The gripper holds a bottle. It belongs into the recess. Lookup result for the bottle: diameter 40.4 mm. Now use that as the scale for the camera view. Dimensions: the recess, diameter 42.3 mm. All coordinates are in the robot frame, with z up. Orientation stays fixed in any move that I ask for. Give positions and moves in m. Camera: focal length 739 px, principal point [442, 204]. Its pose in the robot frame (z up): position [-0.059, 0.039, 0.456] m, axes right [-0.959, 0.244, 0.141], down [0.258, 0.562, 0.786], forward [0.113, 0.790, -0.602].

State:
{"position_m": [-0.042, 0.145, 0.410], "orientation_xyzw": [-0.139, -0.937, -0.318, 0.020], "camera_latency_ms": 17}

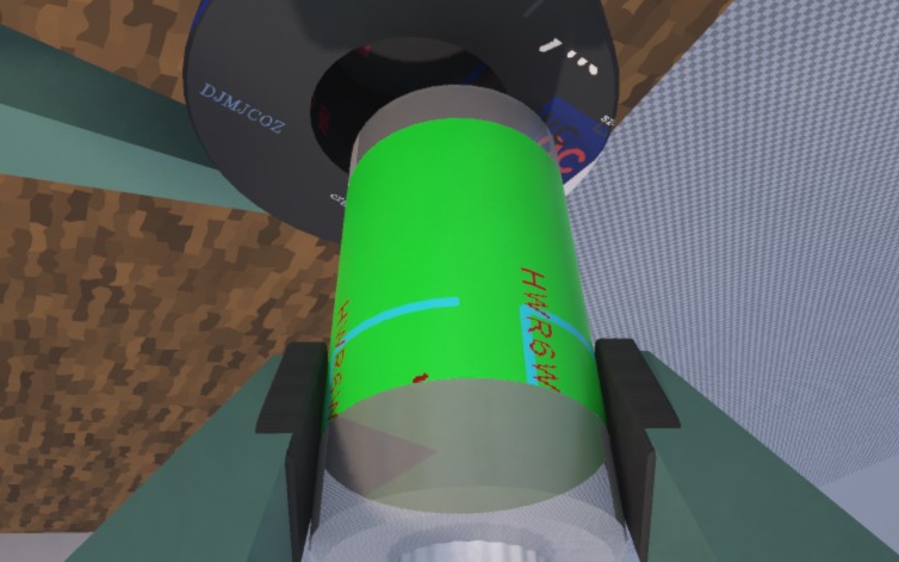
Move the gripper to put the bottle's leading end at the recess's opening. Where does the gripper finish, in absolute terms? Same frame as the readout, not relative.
[-0.035, 0.145, 0.397]
